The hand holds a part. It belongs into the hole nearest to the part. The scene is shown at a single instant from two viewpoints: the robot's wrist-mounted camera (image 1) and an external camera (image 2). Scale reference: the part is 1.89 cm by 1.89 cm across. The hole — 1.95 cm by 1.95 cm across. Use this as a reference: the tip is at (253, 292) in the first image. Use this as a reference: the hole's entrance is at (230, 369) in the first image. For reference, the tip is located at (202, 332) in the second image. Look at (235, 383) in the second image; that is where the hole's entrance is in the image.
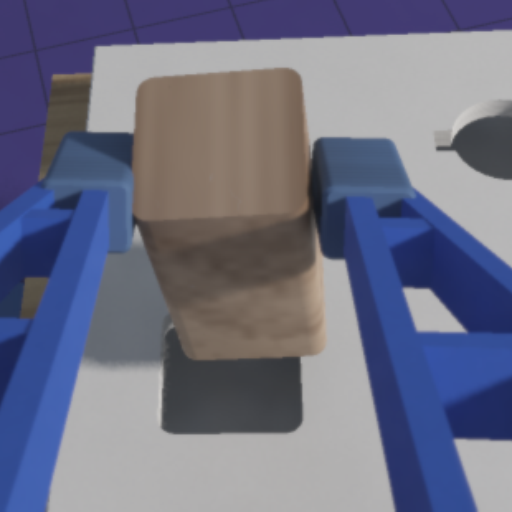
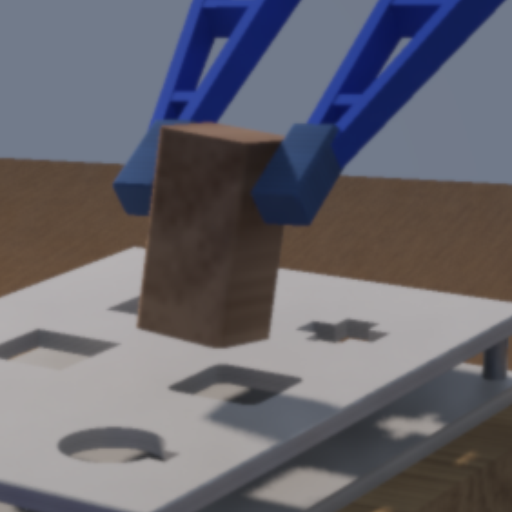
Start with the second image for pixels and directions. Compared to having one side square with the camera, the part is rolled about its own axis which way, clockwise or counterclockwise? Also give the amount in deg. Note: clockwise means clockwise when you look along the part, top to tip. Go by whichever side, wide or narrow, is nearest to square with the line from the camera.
Clockwise, 31°
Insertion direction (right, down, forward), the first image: [0.10, 0.67, 0.74]

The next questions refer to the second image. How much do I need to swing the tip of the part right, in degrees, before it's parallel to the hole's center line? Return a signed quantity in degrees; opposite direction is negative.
8

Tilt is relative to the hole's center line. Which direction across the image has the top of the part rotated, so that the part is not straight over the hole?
Right

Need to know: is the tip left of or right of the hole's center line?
Left

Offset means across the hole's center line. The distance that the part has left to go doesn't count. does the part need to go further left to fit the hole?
no
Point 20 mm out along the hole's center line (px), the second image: (235, 280)
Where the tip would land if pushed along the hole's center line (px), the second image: (203, 388)
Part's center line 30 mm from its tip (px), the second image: (223, 172)
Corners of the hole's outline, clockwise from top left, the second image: (162, 389), (218, 362), (308, 378), (253, 406)
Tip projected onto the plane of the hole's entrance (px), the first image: (256, 335)
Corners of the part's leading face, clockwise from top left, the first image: (185, 233), (321, 226), (327, 355), (182, 360)
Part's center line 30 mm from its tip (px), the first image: (226, 176)
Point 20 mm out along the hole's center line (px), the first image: (222, 287)

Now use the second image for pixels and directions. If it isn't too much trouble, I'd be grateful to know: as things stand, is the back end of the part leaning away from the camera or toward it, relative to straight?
Away

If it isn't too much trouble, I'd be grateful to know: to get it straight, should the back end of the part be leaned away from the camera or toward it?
Toward

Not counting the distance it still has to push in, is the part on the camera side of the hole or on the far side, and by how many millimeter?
On the camera side, 2.6 mm.

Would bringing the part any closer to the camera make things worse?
Yes
